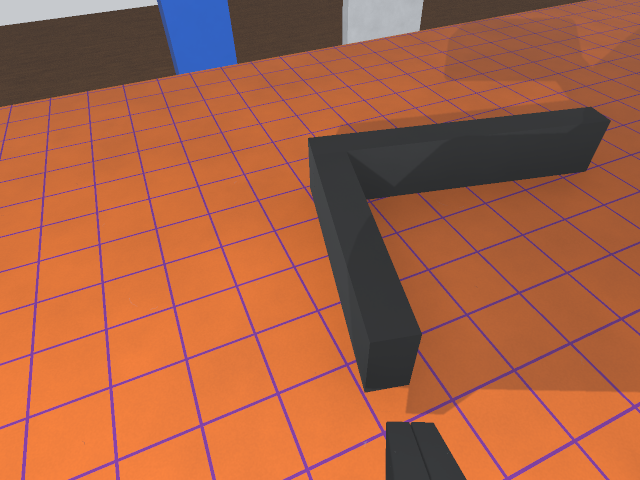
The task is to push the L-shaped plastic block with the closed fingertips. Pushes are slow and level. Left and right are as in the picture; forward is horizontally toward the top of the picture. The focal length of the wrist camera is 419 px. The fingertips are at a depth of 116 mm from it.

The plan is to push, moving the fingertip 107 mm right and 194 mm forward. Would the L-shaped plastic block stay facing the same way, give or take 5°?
No

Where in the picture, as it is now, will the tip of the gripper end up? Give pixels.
[537, 116]

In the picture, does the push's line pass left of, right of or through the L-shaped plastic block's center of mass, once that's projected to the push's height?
Right of it

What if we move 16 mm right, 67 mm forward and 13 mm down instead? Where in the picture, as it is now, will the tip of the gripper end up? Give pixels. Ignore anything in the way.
[420, 294]
